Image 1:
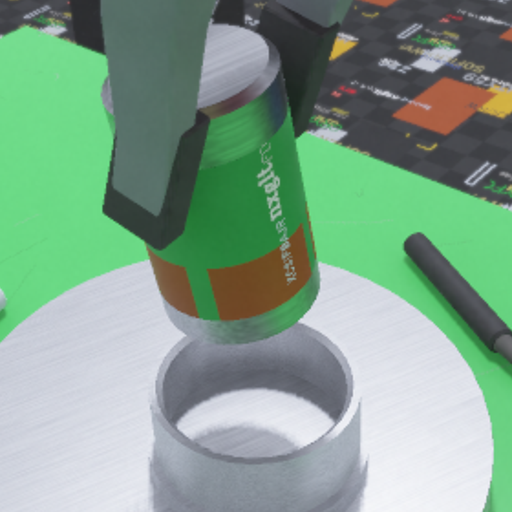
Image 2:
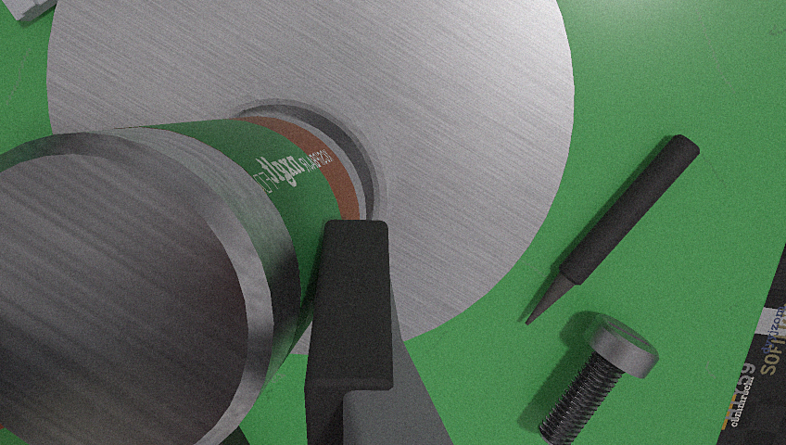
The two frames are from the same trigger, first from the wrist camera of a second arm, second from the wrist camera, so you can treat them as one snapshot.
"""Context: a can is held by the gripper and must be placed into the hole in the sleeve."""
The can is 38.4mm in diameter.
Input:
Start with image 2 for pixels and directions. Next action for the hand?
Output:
Swing the can's rear end 6.3 deg to the right and 4.6 deg toward the bottom of the picture, pivoting on its leading end. Shift the can 4 mm to the left and 4 mm toward the bottom of the picture. Then slide it straight in.
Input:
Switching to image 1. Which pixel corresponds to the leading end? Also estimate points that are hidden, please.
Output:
(242, 292)
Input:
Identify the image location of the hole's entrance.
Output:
(253, 380)
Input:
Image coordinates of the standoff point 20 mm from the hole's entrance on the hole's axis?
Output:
(249, 320)
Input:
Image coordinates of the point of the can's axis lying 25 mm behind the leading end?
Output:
(223, 213)
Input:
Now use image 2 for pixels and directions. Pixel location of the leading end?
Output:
(276, 209)
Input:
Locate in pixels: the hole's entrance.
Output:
(280, 200)
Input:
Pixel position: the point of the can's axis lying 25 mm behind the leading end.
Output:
(231, 235)
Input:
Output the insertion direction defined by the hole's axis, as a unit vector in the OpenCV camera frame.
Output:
[0.00, -0.28, 0.96]
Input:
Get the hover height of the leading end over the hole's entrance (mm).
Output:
24
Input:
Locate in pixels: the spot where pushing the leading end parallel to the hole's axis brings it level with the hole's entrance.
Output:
(294, 183)
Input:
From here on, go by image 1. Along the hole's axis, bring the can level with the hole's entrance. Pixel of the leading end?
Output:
(247, 365)
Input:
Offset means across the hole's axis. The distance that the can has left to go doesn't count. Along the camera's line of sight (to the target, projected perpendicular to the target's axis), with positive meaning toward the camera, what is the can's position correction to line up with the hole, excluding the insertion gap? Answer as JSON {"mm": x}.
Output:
{"mm": 5}
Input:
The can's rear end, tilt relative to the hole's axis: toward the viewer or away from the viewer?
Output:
Toward
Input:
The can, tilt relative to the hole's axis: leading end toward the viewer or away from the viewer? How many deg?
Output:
2.7 deg away
